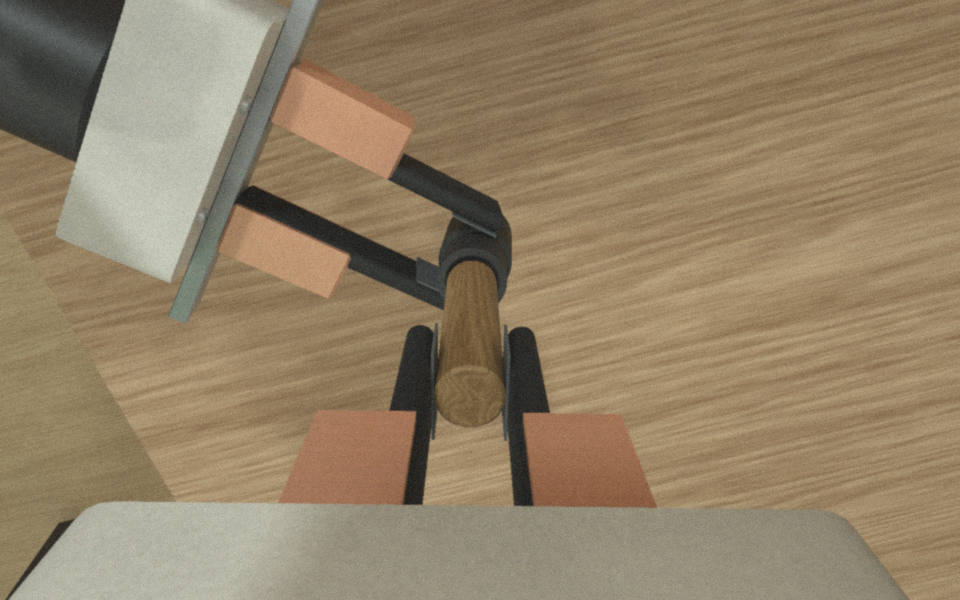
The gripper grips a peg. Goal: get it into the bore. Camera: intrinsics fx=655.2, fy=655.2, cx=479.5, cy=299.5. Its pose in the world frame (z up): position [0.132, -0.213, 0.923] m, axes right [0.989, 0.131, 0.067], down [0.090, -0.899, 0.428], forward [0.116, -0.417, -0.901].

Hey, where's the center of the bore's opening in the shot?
(472, 281)

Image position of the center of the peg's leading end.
(471, 283)

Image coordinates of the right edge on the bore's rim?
(496, 285)

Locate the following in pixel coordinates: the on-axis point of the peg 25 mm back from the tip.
(471, 316)

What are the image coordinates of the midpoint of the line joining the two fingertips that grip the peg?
(470, 364)

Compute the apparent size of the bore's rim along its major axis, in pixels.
50

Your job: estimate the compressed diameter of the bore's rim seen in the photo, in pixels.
46

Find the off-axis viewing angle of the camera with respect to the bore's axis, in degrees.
20

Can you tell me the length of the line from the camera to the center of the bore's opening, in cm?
19.6 cm

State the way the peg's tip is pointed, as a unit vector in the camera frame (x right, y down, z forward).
[-0.01, -0.37, 0.93]

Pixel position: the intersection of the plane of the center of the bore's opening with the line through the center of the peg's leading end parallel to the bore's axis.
(472, 281)

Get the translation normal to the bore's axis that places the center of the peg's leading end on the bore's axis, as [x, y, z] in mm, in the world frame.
[0.0, -0.1, 0.0]

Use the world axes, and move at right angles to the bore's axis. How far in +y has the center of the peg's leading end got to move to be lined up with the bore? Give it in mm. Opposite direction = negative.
-0.1

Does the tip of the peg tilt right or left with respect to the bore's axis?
Left
